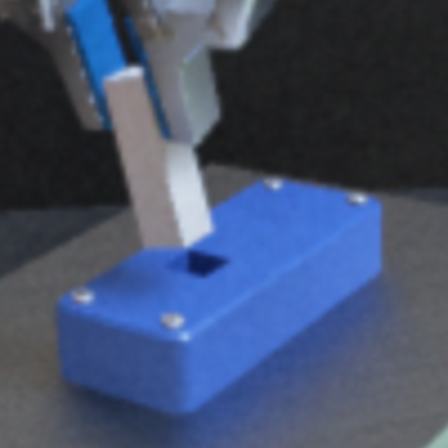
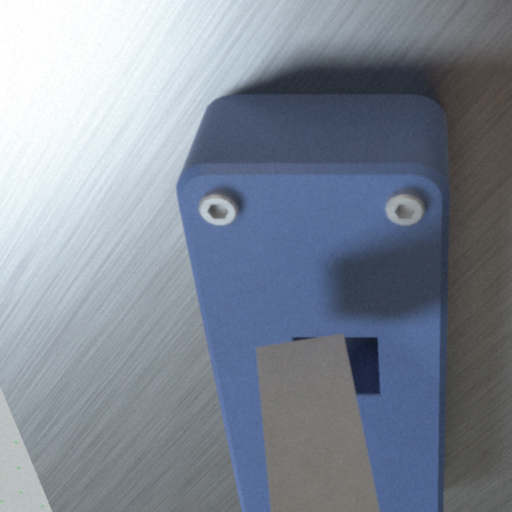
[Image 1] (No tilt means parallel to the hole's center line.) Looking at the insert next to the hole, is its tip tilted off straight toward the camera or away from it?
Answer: Its tip is tilted off toward the camera.
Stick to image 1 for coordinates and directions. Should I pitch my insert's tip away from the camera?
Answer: Yes.
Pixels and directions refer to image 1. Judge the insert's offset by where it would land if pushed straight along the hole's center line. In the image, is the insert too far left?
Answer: Yes
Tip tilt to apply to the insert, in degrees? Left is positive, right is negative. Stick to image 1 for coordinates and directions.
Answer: +11°
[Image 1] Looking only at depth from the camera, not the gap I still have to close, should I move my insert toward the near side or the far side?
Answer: Toward the far side.
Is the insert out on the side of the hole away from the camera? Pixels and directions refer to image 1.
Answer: No
